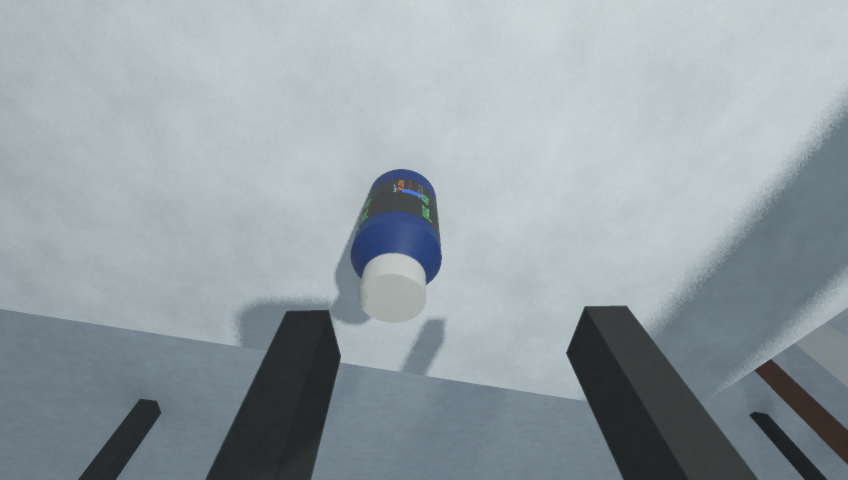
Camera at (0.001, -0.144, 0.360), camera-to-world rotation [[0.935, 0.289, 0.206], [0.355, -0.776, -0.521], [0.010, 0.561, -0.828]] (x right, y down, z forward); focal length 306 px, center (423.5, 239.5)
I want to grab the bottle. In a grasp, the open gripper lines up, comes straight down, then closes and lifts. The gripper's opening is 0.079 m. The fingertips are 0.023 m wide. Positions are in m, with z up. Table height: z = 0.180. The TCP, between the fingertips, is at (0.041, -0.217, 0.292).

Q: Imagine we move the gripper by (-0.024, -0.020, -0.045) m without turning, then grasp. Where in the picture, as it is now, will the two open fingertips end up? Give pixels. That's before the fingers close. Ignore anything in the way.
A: (299, 267) and (466, 265)

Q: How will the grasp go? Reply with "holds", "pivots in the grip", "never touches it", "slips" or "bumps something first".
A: holds

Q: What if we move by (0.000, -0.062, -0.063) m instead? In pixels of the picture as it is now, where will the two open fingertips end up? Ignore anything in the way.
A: (339, 311) and (468, 309)

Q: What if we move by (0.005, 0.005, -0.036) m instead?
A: (369, 258) and (553, 256)
